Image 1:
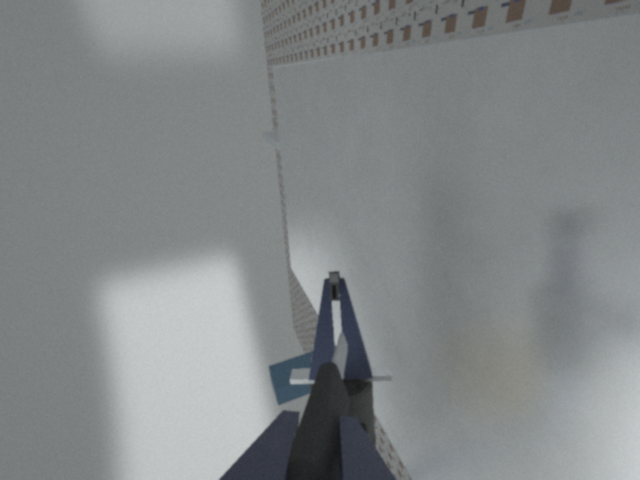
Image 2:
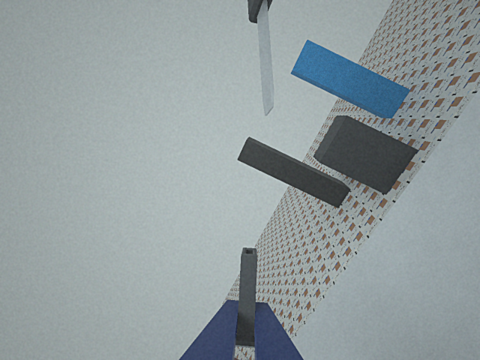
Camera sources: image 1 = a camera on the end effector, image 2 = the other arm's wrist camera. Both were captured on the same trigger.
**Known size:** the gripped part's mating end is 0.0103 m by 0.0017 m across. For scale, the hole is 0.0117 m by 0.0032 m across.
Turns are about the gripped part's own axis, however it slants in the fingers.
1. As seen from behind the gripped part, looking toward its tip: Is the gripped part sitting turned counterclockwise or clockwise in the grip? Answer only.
counterclockwise
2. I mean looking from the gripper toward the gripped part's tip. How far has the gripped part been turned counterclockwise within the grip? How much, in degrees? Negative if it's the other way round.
25.1
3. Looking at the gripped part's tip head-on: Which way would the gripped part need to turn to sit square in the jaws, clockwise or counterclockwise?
counterclockwise
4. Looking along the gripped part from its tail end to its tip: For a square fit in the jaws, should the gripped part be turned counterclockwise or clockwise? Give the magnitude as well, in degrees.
clockwise, 25.1°
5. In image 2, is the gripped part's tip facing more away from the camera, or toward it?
toward
